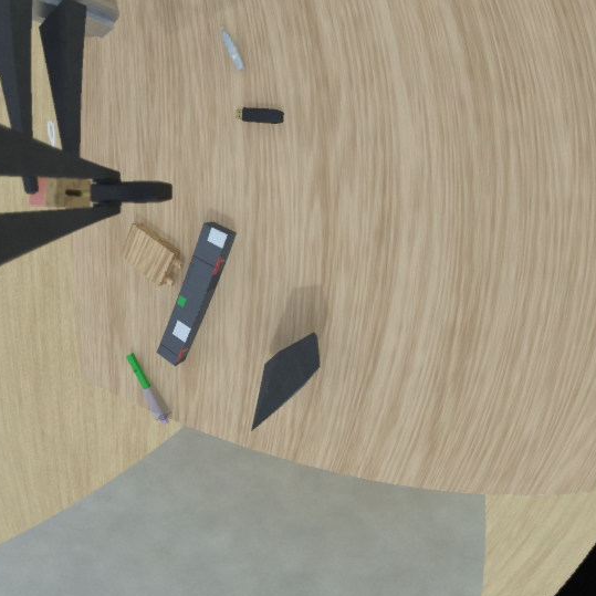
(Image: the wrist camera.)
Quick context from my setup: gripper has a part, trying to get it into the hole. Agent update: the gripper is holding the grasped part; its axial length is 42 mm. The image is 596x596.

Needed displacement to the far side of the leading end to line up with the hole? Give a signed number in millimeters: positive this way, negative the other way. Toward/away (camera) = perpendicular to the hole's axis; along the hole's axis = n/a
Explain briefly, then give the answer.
Leading end at (90,193), hole at (73,193)
Gap along the axis ≈ 6.5 mm
Pushed straight in, it lands at (81,193)
Its miss has a component of 7.5 px to the far side
Scale that way ≈ 1.88 px/mm
Offset = 7.5 / 1.88 = 4.0 mm
Final answer: -4.0
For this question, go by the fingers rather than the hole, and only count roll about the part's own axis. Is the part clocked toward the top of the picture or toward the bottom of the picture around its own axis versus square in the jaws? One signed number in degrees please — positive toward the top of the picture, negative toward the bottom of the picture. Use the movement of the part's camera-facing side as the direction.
+1
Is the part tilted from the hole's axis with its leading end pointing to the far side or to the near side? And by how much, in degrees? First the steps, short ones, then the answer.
If it were straight, the part would be seen about 37° from end-on
It's seen about 37° from end-on
Its tail end leans 37 - 37 = 0°
Final answer: 0 degrees
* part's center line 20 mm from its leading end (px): (121,192)
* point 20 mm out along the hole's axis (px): (102,192)
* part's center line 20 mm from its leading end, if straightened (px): (121,192)
